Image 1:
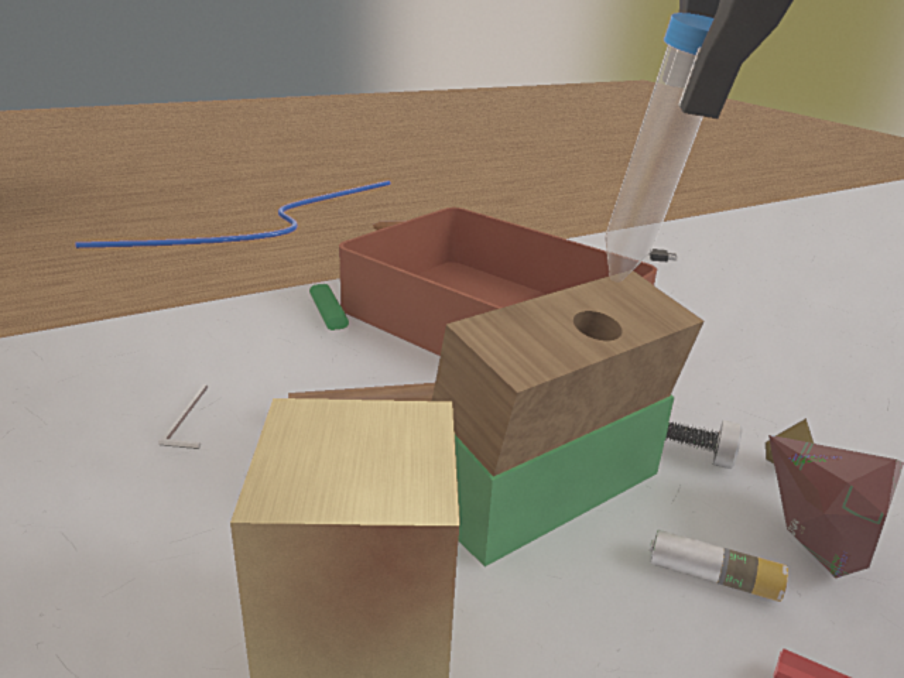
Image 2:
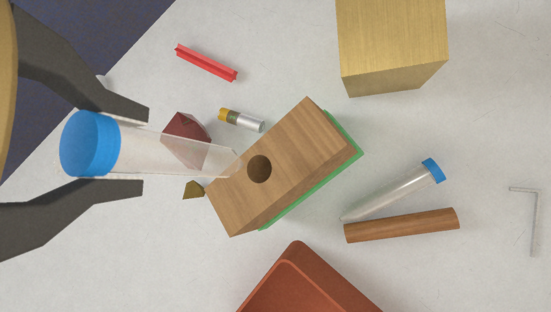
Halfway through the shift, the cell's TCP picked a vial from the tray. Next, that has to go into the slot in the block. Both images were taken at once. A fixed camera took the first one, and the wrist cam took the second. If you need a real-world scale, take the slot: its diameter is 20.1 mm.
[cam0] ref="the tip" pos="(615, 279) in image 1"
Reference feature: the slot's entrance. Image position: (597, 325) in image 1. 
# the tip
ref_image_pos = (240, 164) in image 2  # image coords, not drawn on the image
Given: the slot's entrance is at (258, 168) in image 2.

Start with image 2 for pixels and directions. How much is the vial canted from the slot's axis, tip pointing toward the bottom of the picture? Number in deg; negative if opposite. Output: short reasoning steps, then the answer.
Tip at (240, 164)
50 mm back along its center line: (180, 156)
If it were straight, that would be at (180, 156)
The difference has a component of 0.4 px toward the top of the picture
At about 2.2 px/mm, that's 0.4 / 2.2 = 0.2 mm
Its tail end leans asin(0.2 / 50) = 0° that way
Answer: 0
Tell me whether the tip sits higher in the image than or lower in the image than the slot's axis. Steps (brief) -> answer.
Tip at (240, 164), slot at (258, 168)
Gap along the axis ≈ 23.1 mm
Pushed straight in, it lands at (258, 166)
Its miss has a component of 2.2 px toward the top of the picture
Scale that way ≈ 1.43 px/mm
Offset = 2.2 / 1.43 = 1.5 mm
Answer: higher
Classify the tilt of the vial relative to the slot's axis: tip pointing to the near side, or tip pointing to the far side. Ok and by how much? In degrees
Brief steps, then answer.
If it were straight, the vial would be seen about 33° from end-on
It's seen about 34° from end-on
Its tail end leans 34 - 33 = 1° to the far side, so its tip points to the near side
Answer: 1 deg to the near side
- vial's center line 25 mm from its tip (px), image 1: (636, 220)
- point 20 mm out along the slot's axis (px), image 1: (612, 283)
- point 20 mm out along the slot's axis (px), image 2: (243, 167)
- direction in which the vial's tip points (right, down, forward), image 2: [0.44, 0.11, 0.89]
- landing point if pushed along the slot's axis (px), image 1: (598, 327)
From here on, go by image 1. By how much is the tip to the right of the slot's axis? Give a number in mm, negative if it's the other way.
0.7
